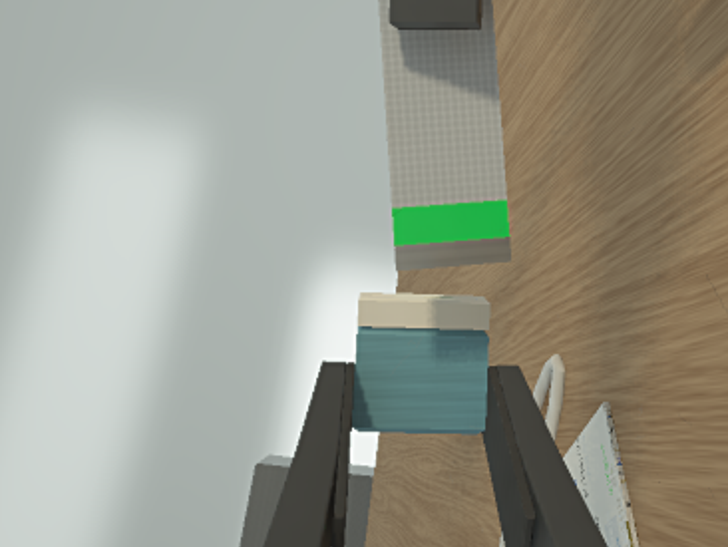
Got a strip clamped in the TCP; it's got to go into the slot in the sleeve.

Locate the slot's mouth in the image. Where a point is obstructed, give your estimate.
[423, 296]
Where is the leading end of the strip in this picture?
[453, 266]
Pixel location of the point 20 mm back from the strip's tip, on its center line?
[445, 141]
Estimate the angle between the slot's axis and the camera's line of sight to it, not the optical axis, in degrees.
79
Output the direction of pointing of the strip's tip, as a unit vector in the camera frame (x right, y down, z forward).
[0.07, 1.00, -0.05]
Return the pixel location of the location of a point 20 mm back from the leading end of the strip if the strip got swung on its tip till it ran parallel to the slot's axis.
[459, 141]
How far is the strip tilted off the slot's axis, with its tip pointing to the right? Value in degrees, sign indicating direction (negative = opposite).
+7
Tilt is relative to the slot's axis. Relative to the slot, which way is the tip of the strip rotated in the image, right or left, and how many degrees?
Right, 7 degrees
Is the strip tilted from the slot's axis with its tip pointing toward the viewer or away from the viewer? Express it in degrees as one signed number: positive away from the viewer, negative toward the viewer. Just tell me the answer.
+1
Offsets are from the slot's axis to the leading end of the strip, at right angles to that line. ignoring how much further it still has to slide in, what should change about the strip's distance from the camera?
make it farther
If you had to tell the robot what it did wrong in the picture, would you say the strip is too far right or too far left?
I'd say it's too far right.
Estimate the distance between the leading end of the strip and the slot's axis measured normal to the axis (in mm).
17
